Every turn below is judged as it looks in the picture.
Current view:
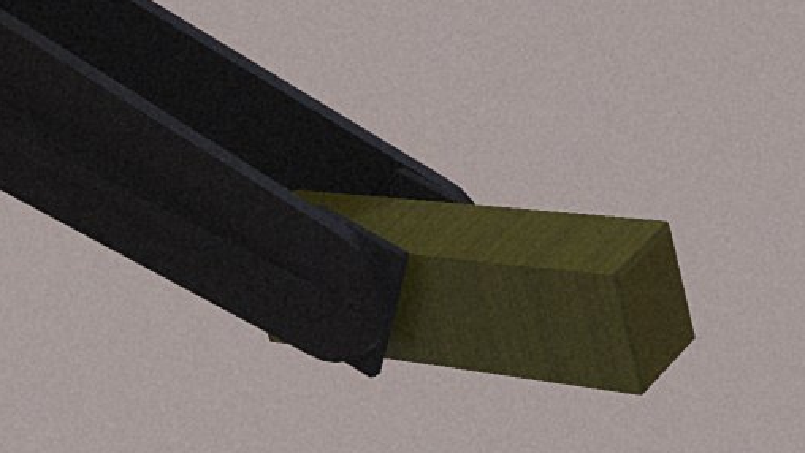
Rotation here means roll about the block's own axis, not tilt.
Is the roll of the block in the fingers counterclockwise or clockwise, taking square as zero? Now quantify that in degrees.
counterclockwise, 12 degrees
